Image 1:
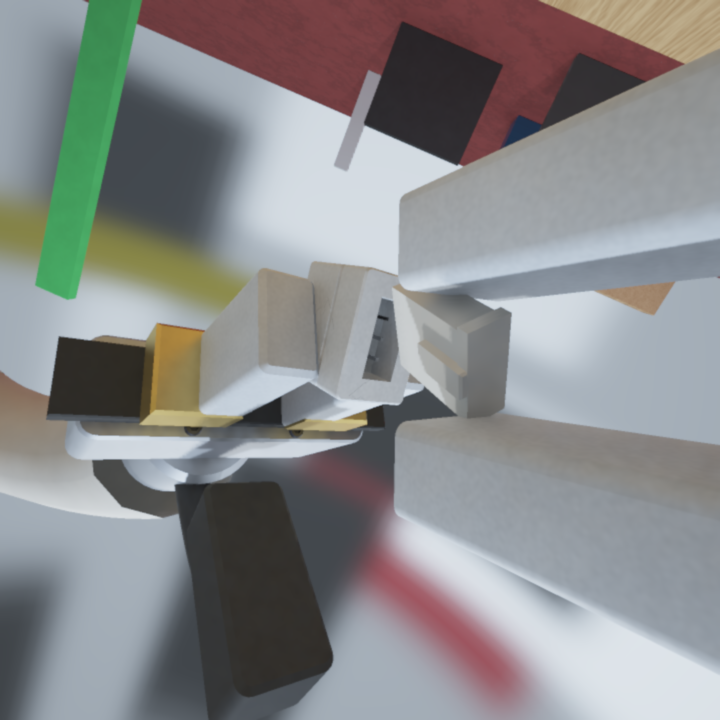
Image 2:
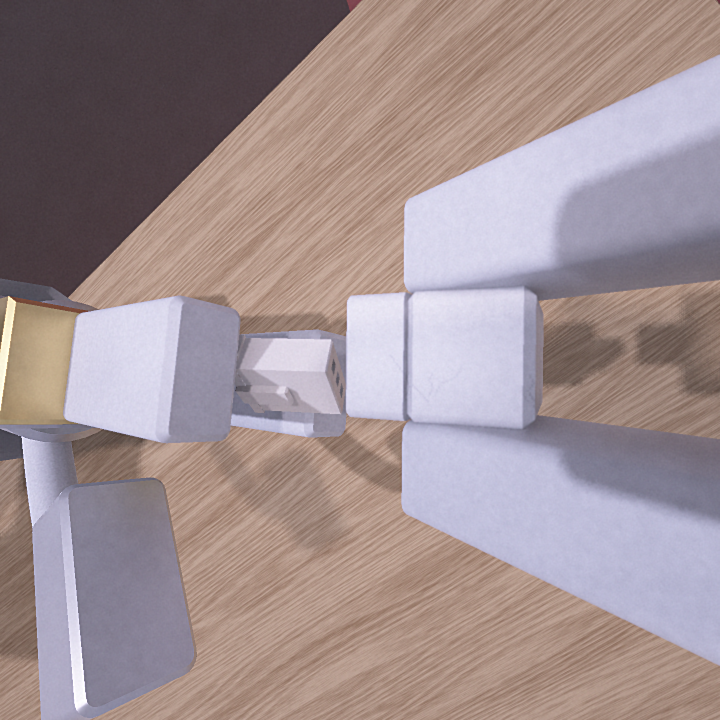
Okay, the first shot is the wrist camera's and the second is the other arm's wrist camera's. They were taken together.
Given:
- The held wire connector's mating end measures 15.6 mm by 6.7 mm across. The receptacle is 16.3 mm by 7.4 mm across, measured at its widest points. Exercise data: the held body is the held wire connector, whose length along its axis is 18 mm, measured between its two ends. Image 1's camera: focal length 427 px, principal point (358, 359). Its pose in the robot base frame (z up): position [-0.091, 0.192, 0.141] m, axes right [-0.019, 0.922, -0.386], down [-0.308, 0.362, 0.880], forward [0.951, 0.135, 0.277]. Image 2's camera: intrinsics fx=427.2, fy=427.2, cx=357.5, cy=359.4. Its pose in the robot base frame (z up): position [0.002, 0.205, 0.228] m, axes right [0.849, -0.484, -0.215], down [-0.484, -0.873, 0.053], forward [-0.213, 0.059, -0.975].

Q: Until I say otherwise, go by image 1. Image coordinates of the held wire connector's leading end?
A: (412, 320)
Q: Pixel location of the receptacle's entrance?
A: (386, 341)
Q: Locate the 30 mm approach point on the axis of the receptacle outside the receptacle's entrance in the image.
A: (513, 383)
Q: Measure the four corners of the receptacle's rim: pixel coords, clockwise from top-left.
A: (381, 296), (410, 304), (390, 382), (361, 378)
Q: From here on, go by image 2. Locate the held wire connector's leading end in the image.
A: (337, 379)
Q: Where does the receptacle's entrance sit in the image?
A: (381, 356)
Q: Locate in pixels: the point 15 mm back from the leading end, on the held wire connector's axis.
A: (261, 376)
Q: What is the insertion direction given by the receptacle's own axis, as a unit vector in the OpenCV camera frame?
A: [0.90, 0.01, -0.43]
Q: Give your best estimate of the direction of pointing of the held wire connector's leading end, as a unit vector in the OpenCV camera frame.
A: [0.98, 0.03, -0.18]
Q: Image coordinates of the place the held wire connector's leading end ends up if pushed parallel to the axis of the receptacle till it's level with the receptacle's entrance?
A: (392, 381)
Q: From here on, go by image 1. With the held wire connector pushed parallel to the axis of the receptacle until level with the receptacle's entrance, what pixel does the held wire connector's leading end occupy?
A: (375, 311)
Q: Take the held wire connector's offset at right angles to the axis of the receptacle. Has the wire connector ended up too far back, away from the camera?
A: No
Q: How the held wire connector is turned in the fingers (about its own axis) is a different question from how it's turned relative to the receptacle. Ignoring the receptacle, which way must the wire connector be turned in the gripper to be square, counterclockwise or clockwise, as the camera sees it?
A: It must be turned clockwise in the gripper.
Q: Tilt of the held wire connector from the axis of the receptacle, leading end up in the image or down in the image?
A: up
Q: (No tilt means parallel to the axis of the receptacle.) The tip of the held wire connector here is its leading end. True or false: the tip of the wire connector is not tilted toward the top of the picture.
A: False
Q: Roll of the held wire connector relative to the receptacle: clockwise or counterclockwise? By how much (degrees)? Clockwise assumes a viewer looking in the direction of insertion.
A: counterclockwise, 34°
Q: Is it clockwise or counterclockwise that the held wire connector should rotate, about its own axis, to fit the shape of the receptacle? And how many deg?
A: clockwise, 34°
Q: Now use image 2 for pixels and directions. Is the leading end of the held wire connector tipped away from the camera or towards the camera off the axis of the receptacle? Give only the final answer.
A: away
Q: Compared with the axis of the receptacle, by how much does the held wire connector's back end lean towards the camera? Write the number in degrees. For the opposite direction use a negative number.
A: 15
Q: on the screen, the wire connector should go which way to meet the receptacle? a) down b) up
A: b
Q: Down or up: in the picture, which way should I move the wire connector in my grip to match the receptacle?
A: up
